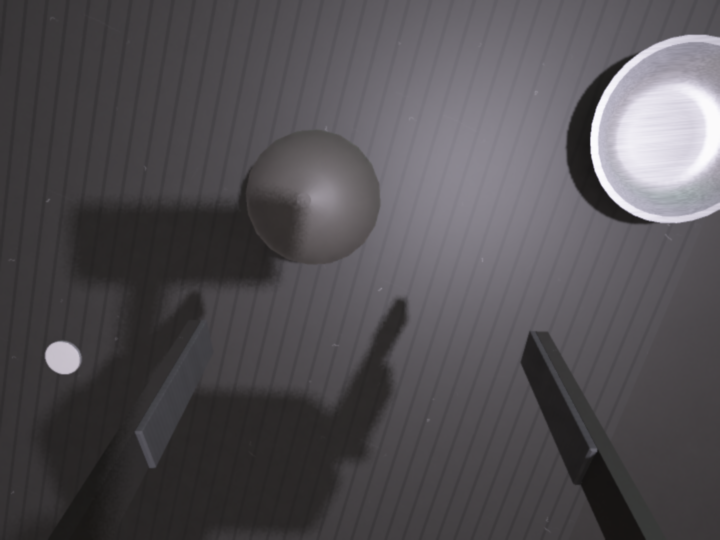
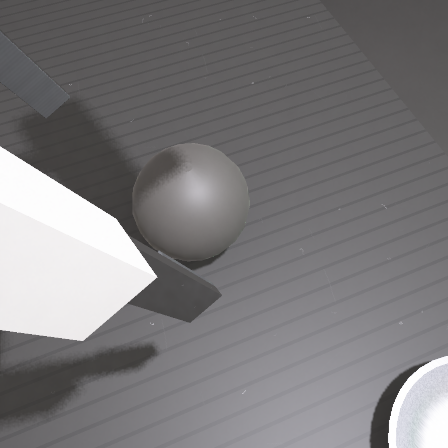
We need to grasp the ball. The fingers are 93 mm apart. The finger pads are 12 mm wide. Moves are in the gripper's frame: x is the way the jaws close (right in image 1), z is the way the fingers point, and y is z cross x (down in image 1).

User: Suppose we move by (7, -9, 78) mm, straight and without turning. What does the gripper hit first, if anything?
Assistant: The ball
